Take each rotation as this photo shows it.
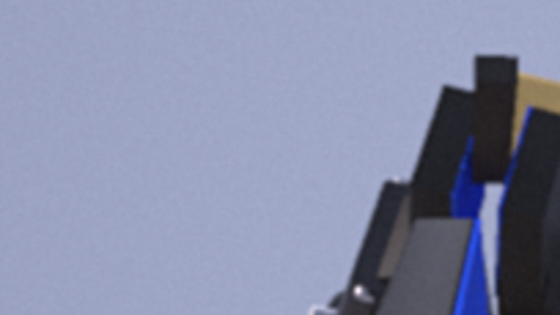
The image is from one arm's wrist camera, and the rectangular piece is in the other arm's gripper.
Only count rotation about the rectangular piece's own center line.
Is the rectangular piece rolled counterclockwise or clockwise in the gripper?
counterclockwise
